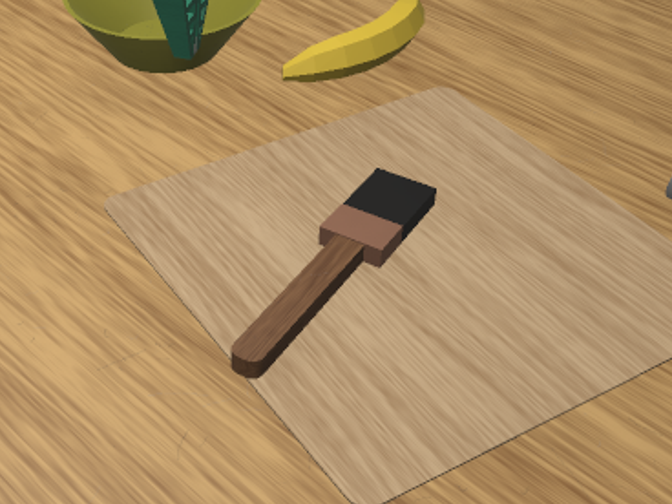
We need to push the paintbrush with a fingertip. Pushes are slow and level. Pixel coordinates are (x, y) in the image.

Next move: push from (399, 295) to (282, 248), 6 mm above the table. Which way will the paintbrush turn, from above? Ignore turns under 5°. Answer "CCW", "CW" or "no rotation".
CW
